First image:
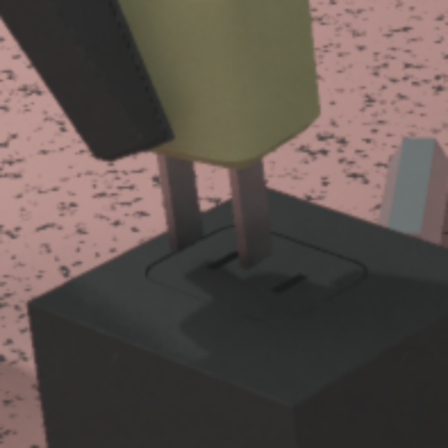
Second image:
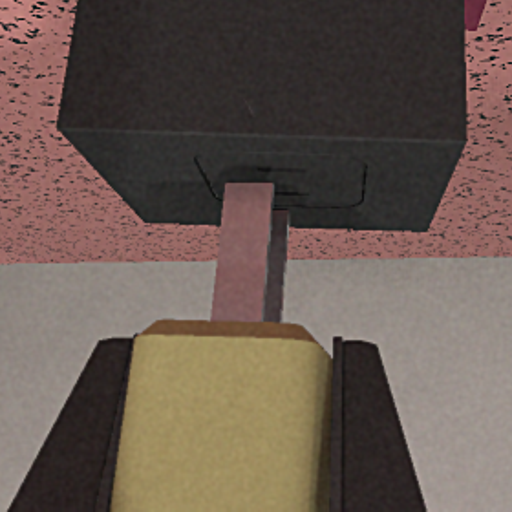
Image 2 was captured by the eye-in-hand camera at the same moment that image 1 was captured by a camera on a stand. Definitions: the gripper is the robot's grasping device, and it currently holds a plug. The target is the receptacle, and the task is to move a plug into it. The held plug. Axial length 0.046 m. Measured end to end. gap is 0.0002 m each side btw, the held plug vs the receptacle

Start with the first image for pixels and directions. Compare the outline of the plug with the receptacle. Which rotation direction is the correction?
Clockwise
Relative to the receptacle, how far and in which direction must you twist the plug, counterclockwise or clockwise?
Twist it 6.5° clockwise.
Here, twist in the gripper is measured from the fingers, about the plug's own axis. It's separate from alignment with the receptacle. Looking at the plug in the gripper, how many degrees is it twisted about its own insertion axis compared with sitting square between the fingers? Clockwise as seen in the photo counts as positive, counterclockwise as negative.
-6.5°
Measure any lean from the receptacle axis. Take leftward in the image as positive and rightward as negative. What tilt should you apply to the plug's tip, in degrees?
2.3°
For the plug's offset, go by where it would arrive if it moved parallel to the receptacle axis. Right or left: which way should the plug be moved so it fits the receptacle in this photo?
right
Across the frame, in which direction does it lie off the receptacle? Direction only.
left
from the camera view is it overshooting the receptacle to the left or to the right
to the left
